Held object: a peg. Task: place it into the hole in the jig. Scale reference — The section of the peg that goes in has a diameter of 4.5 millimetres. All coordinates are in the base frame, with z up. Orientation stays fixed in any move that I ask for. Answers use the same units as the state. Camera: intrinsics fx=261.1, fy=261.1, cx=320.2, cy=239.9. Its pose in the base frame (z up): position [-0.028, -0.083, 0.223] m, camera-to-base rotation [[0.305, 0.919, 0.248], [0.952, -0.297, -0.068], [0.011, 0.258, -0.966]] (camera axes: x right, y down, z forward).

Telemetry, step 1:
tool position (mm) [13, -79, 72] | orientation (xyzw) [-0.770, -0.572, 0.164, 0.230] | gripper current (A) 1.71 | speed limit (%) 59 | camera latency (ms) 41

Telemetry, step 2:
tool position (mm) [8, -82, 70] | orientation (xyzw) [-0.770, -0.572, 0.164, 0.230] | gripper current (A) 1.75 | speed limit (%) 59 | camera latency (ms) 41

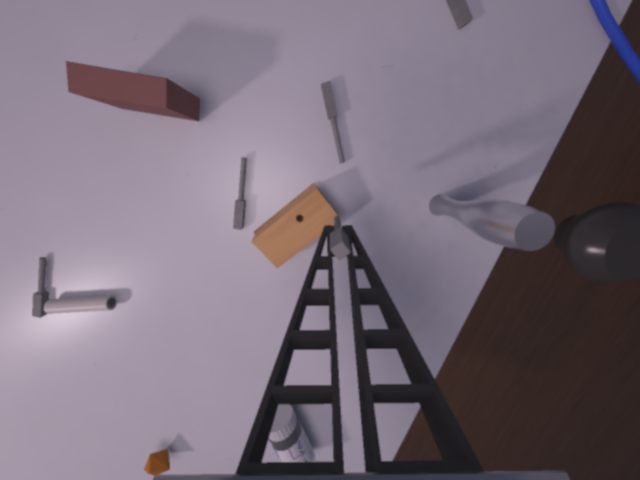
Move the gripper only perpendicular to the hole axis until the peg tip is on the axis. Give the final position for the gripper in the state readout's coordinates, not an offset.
[6, -108, 71]
